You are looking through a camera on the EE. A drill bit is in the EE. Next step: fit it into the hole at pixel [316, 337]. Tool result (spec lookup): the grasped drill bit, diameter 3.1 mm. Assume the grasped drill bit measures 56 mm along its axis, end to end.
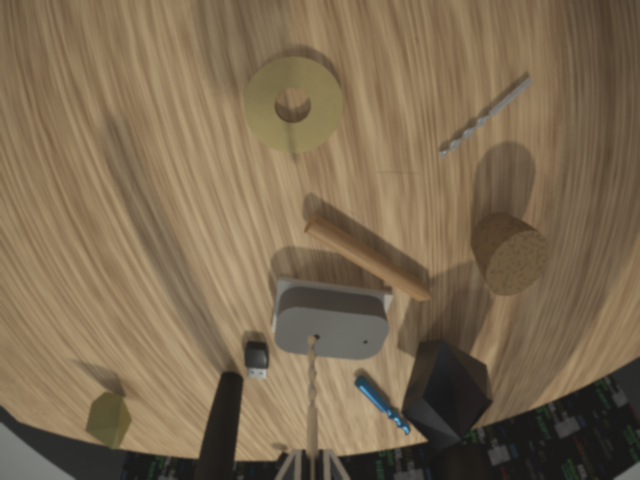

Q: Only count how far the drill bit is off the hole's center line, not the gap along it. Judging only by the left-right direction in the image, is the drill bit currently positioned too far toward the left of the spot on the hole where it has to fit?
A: Yes
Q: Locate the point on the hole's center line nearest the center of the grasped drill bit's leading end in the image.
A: [317, 380]
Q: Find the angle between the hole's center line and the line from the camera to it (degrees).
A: 47
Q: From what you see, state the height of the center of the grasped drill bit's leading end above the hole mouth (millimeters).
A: 26
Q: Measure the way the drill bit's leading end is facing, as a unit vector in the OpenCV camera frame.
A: [-0.02, -0.50, 0.87]
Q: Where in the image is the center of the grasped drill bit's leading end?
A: [312, 337]
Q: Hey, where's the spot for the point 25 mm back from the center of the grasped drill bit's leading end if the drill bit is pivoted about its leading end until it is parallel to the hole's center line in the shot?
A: [312, 393]
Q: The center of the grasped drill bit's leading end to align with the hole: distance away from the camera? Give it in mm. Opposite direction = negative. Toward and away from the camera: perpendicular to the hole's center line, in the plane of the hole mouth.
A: 28
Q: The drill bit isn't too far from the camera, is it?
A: No, it isn't.
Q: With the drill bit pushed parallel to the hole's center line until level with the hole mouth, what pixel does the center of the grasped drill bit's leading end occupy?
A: [312, 293]
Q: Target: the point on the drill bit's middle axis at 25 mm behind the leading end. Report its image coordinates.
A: [312, 393]
